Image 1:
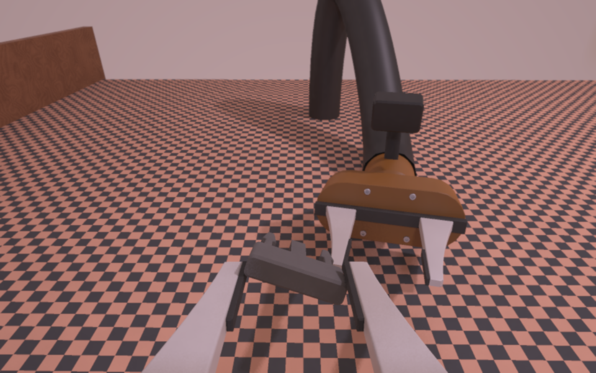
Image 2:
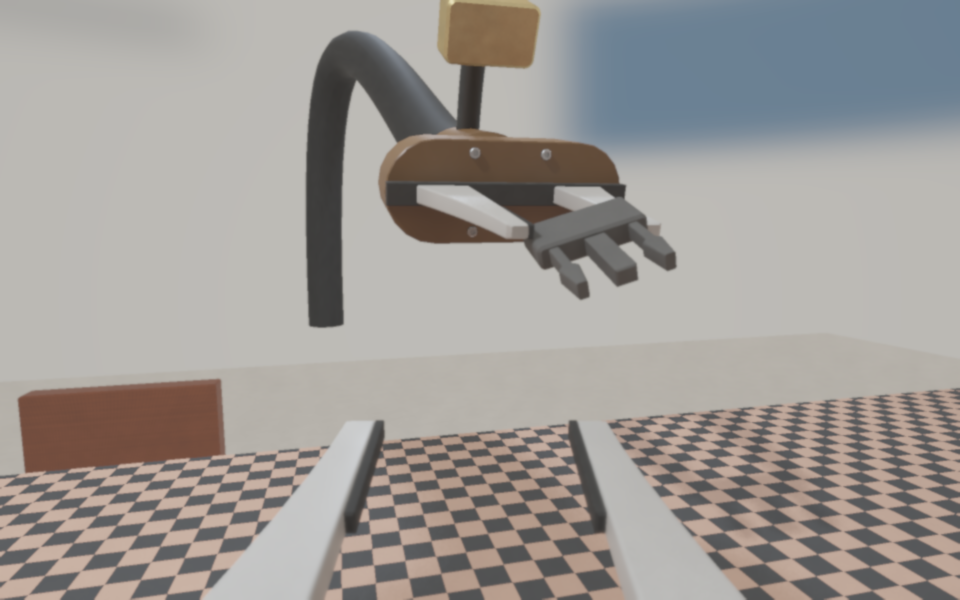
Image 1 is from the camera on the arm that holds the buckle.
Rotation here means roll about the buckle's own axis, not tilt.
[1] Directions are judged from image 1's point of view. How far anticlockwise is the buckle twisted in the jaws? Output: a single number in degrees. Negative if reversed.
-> -18.3
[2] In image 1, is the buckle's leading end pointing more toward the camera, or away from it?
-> Away
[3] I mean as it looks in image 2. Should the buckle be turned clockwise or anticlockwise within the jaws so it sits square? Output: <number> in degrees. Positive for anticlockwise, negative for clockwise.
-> -18.3
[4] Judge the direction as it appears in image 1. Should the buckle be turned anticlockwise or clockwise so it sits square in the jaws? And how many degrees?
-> 18.3° anticlockwise
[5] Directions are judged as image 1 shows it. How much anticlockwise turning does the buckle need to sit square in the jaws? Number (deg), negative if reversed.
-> 18.3
